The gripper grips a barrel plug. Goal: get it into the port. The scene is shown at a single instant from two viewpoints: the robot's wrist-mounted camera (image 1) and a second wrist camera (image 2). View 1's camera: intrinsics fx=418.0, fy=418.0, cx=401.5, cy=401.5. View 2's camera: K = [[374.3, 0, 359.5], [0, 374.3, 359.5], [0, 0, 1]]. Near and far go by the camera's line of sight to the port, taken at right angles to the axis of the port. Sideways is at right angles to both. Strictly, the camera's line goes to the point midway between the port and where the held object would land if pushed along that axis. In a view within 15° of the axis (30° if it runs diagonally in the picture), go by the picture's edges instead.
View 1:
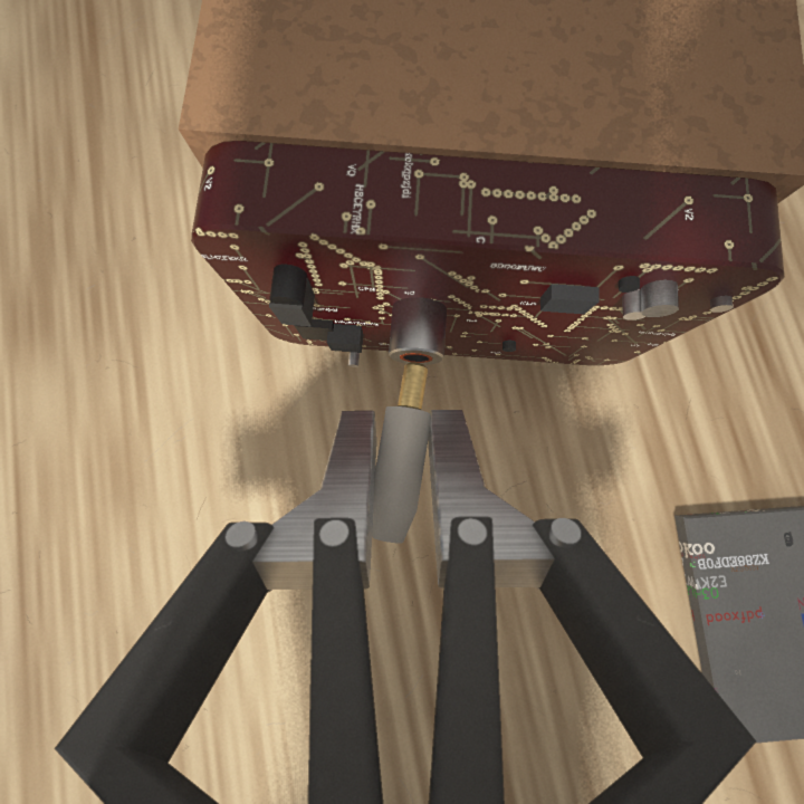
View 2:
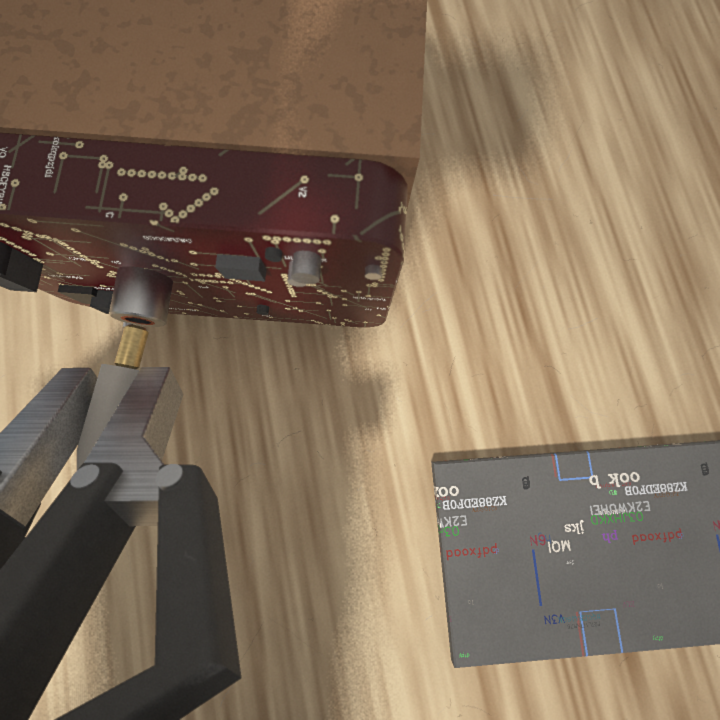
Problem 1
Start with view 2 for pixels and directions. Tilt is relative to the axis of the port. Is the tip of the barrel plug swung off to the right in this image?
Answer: Yes.

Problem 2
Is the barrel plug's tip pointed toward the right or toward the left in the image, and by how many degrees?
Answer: Toward the right, 5°

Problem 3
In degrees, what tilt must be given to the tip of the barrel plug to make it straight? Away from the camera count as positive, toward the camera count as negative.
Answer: +3°

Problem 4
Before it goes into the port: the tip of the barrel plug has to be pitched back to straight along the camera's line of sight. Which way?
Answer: Away from the lens
